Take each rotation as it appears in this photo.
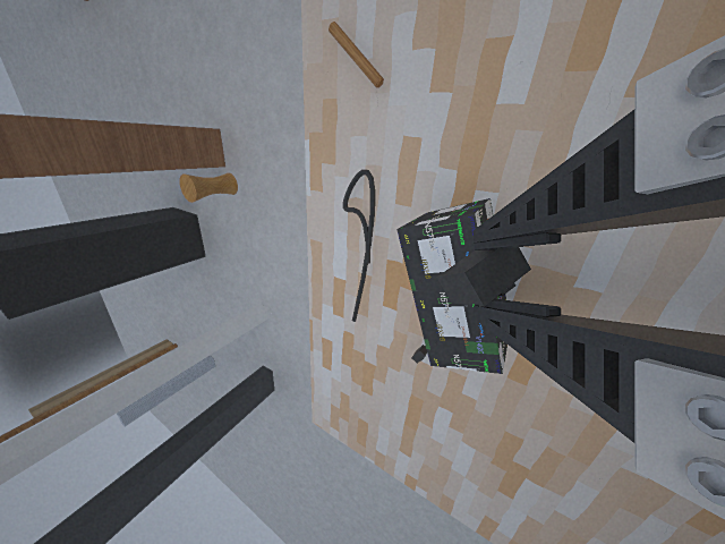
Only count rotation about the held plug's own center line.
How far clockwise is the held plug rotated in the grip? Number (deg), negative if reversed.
-30
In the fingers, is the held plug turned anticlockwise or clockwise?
anticlockwise
